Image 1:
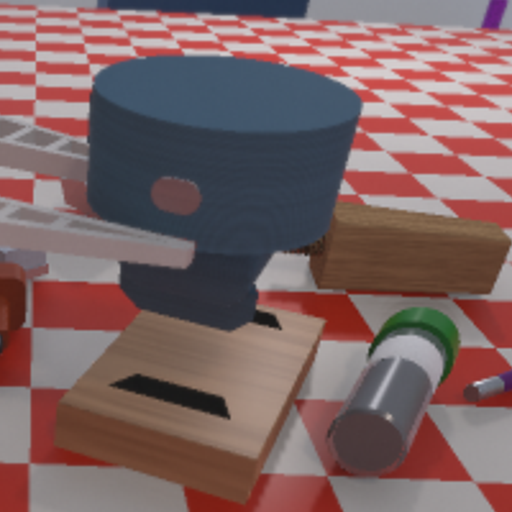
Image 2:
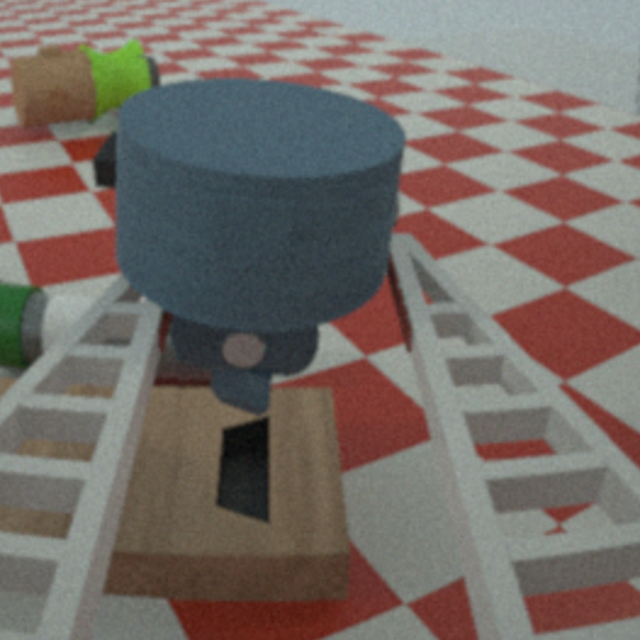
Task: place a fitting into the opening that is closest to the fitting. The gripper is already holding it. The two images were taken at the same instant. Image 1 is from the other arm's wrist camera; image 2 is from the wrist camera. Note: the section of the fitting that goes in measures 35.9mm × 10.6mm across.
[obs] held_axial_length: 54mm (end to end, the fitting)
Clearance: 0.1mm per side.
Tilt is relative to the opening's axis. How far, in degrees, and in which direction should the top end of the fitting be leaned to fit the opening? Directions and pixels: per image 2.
5.1° to the left
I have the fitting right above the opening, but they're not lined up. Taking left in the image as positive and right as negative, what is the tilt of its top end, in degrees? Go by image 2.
-5.1°
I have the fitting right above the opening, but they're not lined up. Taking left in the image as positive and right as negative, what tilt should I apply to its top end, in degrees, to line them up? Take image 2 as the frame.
5.1°
